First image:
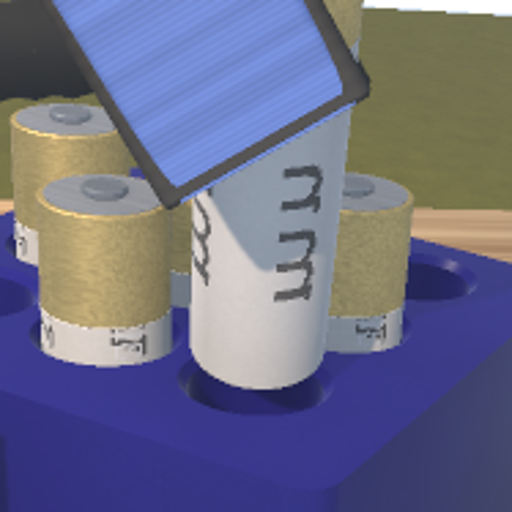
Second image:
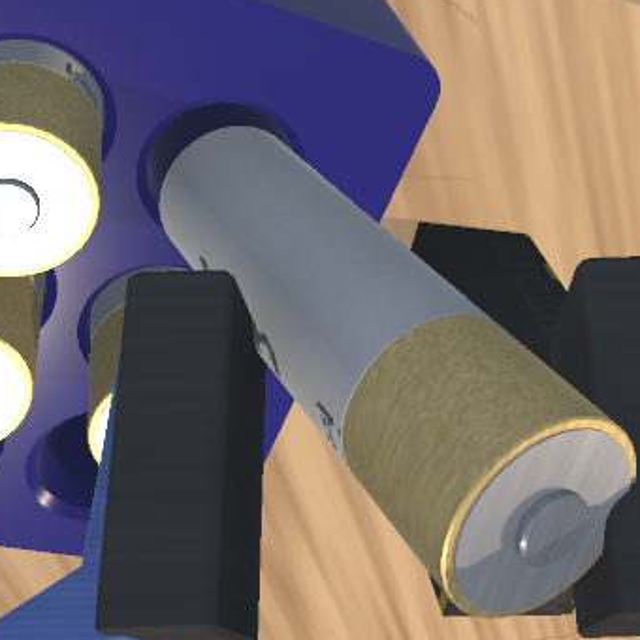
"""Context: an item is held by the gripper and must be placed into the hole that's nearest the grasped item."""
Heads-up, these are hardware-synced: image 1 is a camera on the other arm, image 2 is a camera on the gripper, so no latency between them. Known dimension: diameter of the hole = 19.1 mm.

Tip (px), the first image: (257, 346)
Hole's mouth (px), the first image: (256, 380)
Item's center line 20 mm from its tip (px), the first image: (265, 227)
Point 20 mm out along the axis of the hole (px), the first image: (262, 244)
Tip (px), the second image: (229, 194)
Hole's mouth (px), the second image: (222, 174)
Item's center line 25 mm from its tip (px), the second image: (317, 284)
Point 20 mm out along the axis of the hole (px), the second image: (238, 256)
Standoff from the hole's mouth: 5 mm
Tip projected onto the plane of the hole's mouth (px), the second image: (225, 174)
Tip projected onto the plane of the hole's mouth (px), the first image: (256, 381)

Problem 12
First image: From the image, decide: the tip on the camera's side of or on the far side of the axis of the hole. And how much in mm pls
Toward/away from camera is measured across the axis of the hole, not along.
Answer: 0 mm

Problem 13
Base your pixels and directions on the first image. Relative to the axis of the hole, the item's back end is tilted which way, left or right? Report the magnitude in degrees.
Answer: 1.0° right

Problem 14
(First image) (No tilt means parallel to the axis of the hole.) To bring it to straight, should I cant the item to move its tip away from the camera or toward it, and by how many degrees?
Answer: Tip toward the camera, 16.4°

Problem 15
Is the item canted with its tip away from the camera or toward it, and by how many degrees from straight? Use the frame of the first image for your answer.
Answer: Tip away from the camera, 16.4°

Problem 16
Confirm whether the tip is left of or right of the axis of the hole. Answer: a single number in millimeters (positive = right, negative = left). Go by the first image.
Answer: 0

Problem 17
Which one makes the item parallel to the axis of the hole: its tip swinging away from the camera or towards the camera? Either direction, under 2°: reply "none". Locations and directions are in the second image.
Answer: none

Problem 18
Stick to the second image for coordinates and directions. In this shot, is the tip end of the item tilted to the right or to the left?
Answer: It's tilted to the left.

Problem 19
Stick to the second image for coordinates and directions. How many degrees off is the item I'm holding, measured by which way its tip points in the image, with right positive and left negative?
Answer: -16.4°
